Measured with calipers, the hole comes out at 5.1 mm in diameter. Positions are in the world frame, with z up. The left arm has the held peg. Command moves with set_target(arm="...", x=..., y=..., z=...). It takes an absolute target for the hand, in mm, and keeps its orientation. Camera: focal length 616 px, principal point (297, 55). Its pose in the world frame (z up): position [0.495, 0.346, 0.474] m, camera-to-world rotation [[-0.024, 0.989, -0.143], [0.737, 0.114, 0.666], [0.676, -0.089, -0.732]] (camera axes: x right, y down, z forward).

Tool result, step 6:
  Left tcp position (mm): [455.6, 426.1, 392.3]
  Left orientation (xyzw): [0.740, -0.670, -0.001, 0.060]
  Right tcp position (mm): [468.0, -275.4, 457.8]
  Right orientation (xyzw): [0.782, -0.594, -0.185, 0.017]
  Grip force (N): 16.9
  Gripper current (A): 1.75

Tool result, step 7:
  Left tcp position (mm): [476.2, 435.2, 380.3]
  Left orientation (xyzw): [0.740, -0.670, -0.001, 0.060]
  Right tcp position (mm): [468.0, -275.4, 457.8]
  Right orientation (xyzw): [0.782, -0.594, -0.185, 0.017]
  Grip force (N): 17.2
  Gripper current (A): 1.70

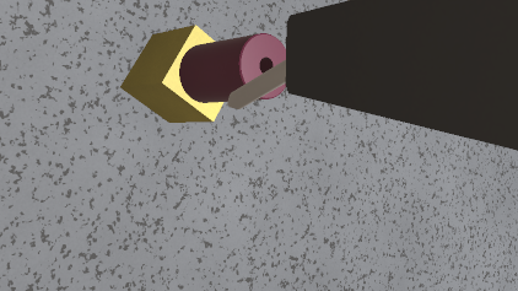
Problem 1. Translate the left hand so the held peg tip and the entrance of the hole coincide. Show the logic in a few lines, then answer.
Now at [476.2, 435.2, 380.3]
Move by [-12.5, 20.8, -11.8]
x: 476.2 - 12.5 = 463.7
y: 435.2 + 20.8 = 456.0
z: 380.3 - 11.8 = 368.5
Final answer: set_target(arm="left", x=463.7, y=456.0, z=368.5)
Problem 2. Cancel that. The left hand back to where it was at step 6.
set_target(arm="left", x=455.6, y=426.1, z=392.3)
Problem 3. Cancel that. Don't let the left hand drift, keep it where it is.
set_target(arm="left", x=476.2, y=435.2, z=380.3)
